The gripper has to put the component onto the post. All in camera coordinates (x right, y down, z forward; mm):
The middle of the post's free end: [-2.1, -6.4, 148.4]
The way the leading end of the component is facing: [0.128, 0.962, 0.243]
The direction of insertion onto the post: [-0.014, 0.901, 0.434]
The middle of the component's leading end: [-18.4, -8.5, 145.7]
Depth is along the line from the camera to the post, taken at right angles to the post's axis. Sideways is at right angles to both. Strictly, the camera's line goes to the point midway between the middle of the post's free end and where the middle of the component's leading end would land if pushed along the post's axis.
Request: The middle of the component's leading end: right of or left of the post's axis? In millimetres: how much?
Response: 16.4 mm left
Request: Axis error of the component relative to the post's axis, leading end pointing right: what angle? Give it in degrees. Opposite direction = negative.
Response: +7
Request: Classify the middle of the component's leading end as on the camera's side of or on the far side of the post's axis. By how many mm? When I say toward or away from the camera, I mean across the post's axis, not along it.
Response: 0.4 mm to the camera's side
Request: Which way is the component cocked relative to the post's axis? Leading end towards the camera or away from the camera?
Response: Towards
